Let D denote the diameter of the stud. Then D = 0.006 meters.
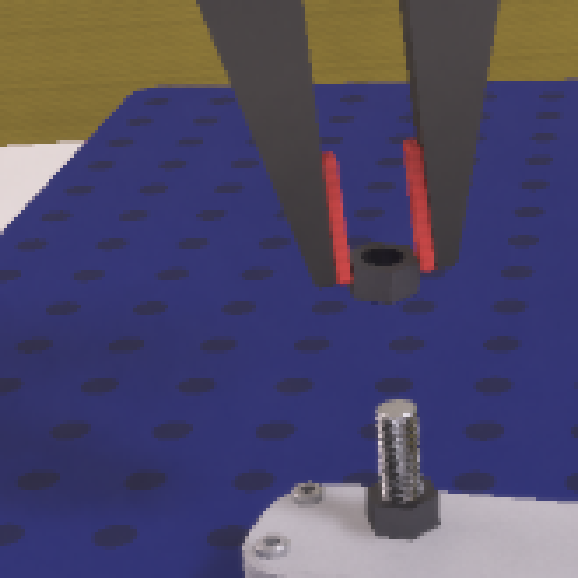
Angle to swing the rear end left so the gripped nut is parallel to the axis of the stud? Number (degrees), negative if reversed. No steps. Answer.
4
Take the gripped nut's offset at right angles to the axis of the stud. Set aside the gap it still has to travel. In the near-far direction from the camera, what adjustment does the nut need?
Move it nearer the camera.
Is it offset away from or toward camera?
Away
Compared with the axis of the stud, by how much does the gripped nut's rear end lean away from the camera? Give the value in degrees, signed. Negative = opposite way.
-3
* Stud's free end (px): (396, 408)
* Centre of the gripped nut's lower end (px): (382, 289)
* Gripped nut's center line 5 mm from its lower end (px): (382, 257)
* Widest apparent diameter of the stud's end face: 40 px
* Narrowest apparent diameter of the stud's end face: 18 px
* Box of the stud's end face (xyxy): [376, 399, 416, 417]
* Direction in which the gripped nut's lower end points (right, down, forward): [-0.04, 0.94, 0.33]
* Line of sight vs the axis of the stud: 65°
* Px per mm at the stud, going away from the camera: 3.1
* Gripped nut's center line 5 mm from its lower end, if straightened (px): (379, 256)
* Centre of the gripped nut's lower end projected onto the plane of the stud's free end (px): (388, 385)
